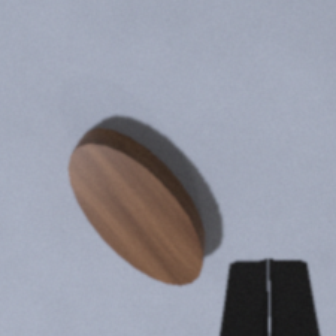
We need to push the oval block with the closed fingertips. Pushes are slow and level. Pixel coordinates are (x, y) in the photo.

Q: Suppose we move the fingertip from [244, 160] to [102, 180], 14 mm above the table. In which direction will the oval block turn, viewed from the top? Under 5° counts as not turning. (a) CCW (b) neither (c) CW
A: a
